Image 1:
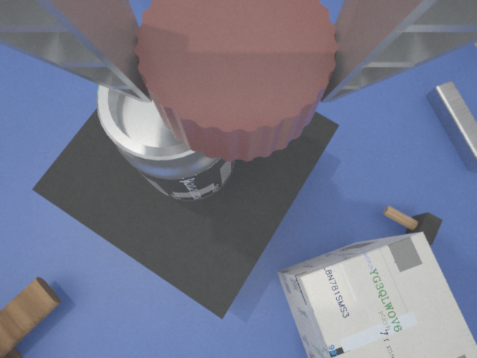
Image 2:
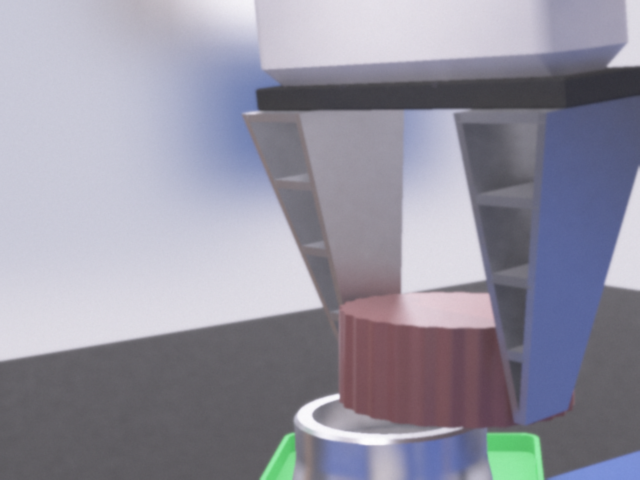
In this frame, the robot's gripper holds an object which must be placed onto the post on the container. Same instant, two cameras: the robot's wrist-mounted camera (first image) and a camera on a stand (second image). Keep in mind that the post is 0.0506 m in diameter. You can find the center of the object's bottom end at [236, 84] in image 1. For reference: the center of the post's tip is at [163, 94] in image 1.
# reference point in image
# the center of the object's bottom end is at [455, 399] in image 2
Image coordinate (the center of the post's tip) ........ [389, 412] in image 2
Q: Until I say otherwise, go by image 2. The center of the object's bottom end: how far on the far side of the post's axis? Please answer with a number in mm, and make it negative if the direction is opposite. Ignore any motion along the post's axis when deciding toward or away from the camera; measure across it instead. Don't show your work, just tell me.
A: -21.3
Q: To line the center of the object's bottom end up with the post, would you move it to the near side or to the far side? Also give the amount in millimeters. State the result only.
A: far side, 21.3 mm
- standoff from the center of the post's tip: 8.7 mm
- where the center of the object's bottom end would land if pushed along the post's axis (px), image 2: [456, 434]
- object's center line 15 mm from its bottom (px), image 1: [236, 56]
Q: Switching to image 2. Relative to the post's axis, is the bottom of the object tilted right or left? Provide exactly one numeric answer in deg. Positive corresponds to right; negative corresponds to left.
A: -2
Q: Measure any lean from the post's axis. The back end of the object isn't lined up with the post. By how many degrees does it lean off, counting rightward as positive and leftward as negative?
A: +2°
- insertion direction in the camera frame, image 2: [0.04, 0.99, 0.13]
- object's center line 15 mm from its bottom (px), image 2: [456, 339]
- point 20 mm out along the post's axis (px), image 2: [387, 337]
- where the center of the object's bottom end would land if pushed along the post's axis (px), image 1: [236, 96]
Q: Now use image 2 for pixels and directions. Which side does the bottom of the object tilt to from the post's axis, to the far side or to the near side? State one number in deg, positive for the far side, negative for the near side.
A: -2
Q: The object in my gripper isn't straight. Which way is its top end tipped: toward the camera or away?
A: Away from the camera.
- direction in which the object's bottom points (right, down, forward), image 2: [0.00, 1.00, 0.10]
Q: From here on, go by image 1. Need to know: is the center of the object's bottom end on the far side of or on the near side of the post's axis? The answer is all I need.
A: near side
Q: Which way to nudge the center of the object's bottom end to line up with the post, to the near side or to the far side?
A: far side
